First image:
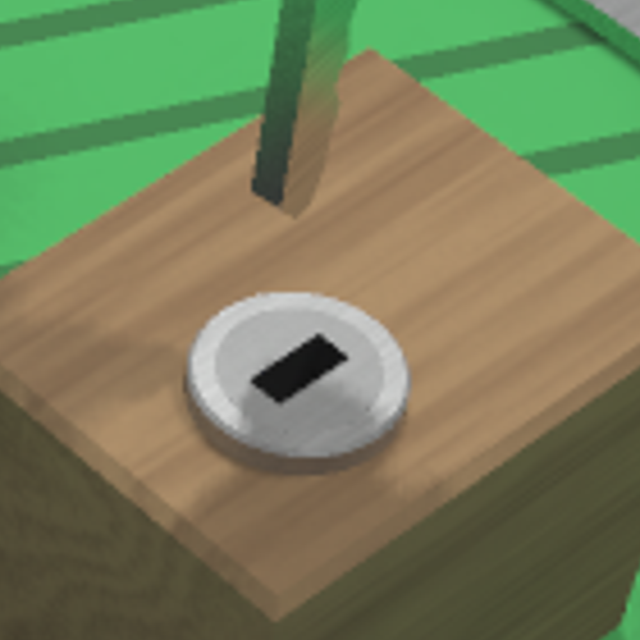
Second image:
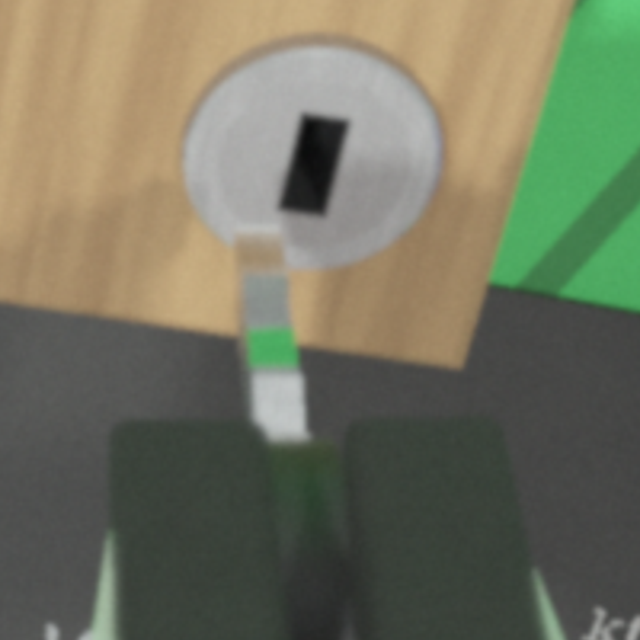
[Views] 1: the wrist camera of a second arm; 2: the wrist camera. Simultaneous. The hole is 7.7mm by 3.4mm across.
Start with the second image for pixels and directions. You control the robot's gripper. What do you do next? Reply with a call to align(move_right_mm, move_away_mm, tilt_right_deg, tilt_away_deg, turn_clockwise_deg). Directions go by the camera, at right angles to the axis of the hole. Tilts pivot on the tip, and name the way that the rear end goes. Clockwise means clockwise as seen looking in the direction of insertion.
align(4.3, 2.9, 0, 0, 10)

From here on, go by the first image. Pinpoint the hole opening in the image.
(299, 369)

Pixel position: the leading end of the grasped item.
(287, 203)

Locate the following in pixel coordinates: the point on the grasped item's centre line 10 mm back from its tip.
(305, 102)

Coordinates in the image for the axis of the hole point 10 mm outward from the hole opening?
(316, 276)

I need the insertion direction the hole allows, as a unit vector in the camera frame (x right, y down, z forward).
[0.00, 0.56, 0.83]

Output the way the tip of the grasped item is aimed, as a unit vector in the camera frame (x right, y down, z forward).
[0.00, 0.56, 0.83]

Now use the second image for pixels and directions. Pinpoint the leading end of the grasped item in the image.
(256, 239)

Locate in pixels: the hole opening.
(313, 165)

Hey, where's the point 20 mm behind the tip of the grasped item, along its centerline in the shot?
(276, 426)

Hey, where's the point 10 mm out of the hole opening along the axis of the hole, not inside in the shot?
(325, 244)

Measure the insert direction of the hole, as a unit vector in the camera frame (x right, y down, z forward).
[0.00, -0.55, 0.84]

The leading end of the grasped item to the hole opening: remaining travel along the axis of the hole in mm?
12.9 mm

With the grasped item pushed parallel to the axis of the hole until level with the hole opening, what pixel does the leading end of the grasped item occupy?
(245, 136)

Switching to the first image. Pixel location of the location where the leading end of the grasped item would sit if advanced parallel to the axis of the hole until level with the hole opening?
(266, 325)

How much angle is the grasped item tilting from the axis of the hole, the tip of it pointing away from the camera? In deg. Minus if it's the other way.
0

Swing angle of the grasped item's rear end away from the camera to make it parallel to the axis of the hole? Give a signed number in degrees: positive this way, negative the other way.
0
